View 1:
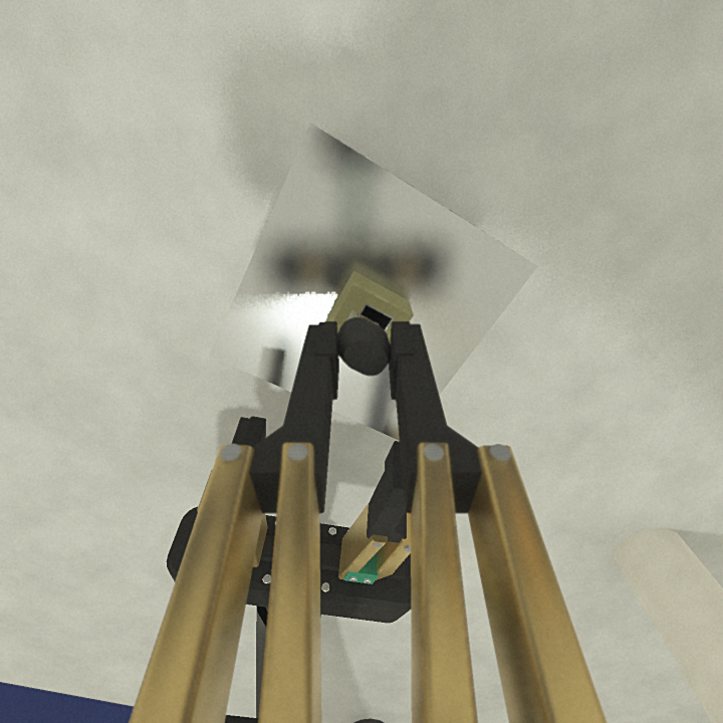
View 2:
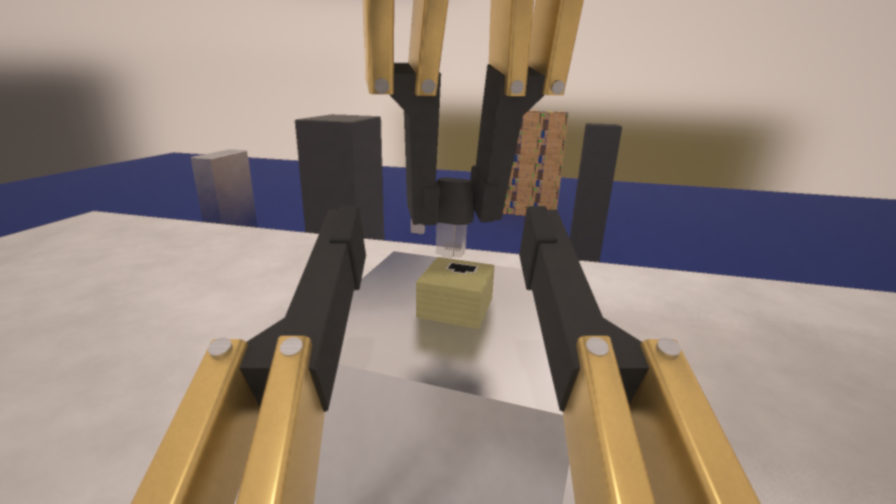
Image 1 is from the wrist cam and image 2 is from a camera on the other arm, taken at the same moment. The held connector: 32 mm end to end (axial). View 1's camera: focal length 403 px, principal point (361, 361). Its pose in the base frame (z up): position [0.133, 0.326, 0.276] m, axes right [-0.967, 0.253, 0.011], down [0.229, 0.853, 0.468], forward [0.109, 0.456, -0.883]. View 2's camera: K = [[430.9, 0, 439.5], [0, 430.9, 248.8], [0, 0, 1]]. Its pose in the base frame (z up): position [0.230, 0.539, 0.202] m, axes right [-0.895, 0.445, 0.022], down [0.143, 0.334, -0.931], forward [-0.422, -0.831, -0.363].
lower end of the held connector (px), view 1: (361, 324)
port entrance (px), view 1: (374, 318)
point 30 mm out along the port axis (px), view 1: (378, 352)
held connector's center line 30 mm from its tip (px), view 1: (365, 355)
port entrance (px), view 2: (462, 267)
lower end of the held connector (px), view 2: (450, 253)
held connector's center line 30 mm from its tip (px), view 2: (453, 185)
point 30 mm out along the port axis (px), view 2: (465, 202)
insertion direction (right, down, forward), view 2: [-0.02, 0.93, 0.36]
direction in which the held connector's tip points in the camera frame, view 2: [-0.04, 0.95, 0.31]
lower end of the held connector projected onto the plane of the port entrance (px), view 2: (449, 267)
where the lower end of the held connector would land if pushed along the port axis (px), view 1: (361, 317)
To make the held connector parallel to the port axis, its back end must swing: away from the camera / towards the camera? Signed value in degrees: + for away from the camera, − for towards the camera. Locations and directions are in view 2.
-3
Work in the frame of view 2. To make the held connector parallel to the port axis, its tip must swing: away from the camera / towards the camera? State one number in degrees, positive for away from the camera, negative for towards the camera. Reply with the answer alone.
3
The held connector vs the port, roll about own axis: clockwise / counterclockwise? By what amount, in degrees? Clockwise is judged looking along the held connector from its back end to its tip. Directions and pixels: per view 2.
0°
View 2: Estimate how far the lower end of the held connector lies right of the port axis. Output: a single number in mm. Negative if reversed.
-5.5
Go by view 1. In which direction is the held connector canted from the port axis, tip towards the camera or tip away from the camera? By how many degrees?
away, 3°
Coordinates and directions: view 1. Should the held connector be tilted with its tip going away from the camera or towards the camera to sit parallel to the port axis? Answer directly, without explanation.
towards
